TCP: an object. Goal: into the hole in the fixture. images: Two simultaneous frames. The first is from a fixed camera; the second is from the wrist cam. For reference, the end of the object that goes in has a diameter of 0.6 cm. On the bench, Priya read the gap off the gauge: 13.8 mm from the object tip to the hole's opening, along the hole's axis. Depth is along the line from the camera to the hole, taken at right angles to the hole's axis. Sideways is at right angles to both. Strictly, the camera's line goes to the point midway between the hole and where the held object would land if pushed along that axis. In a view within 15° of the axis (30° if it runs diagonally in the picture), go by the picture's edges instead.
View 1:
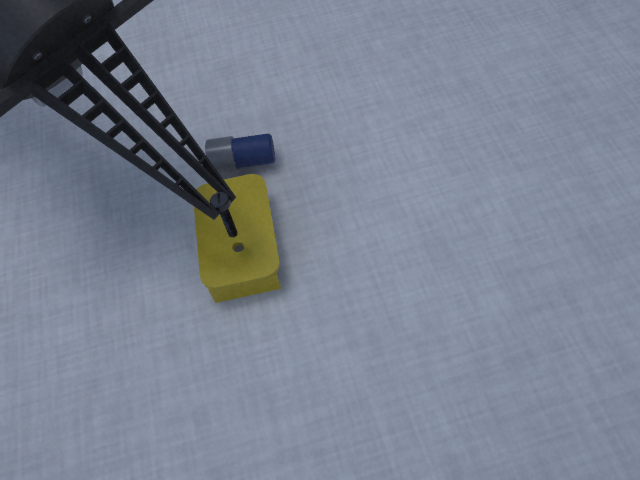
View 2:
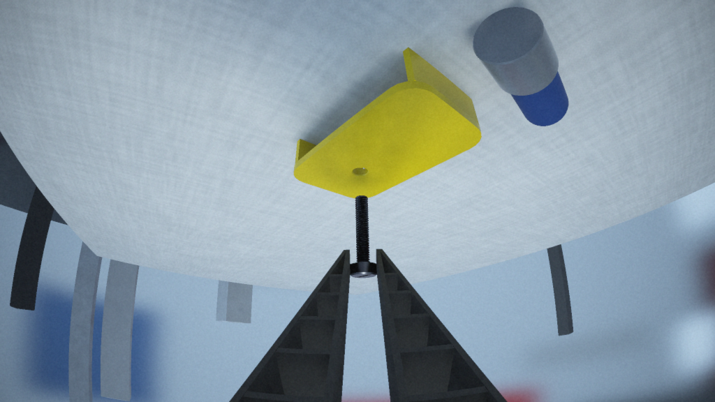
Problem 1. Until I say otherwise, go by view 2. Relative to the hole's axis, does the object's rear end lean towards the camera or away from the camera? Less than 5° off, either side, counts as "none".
none
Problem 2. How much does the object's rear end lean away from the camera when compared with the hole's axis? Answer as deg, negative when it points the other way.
0
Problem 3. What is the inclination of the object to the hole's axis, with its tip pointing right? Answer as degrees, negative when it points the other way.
0
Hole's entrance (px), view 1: [238, 246]
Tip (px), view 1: [233, 234]
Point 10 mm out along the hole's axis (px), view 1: [234, 238]
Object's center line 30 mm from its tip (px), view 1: [221, 205]
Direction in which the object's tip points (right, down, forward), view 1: [0.11, 0.55, 0.83]
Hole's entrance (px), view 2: [360, 171]
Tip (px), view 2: [361, 197]
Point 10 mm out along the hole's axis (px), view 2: [360, 190]
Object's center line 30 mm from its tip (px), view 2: [363, 261]
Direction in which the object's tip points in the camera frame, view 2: [-0.02, -0.91, 0.41]
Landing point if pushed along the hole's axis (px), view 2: [360, 171]
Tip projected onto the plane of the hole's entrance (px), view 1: [238, 245]
